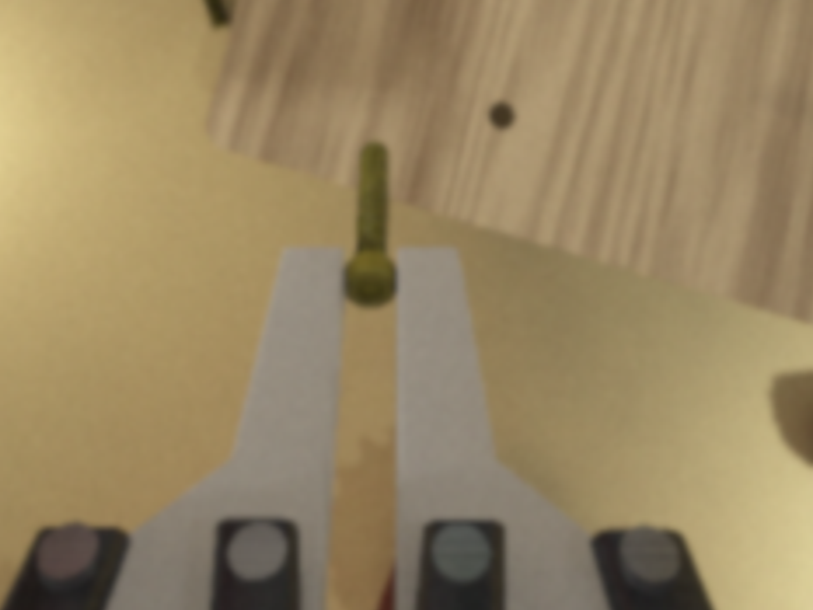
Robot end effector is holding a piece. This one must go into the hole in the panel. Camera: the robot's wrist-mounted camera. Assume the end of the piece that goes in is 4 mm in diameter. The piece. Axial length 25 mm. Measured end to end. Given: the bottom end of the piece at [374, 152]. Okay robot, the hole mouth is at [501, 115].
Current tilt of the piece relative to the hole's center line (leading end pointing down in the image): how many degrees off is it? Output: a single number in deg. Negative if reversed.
-31

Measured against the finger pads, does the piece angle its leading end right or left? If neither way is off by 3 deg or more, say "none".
none

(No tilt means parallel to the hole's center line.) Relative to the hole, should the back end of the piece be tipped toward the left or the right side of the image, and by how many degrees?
Toward the left side, 8 degrees

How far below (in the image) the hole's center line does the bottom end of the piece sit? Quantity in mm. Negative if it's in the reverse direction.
1.9

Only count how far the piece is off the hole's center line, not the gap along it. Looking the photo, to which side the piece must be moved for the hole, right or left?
Right

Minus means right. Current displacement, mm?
14.6 mm

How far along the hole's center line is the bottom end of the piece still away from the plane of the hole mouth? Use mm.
Hard to tell when looking along the axis: roughly 40 to 59 mm. A look from the side would settle it.

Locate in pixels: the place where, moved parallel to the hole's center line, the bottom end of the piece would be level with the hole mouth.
[419, 126]
